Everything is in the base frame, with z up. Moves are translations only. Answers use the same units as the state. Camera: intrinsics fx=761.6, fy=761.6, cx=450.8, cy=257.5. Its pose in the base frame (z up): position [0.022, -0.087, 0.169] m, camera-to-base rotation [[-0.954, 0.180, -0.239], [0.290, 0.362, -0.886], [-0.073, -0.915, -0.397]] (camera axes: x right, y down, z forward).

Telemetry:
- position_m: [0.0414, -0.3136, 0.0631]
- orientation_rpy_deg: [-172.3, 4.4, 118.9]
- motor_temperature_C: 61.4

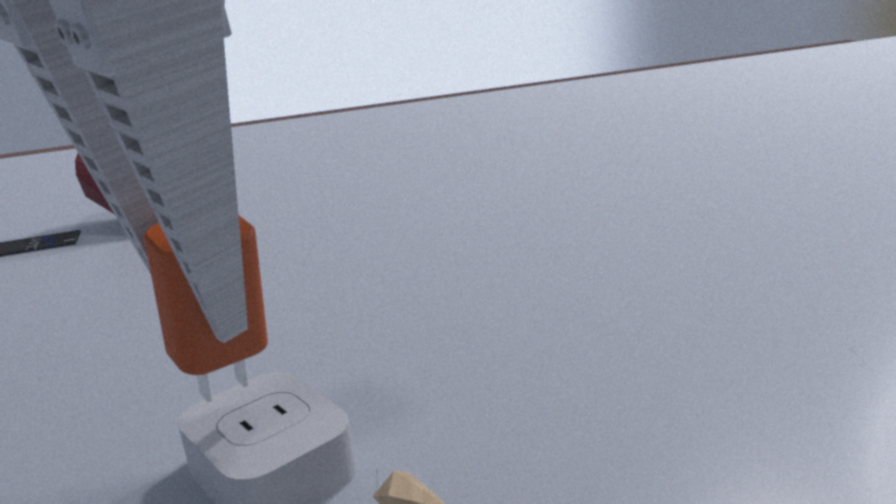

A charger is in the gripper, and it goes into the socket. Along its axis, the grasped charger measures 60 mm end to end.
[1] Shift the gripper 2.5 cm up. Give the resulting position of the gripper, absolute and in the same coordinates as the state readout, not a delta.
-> [0.0414, -0.3136, 0.0881]
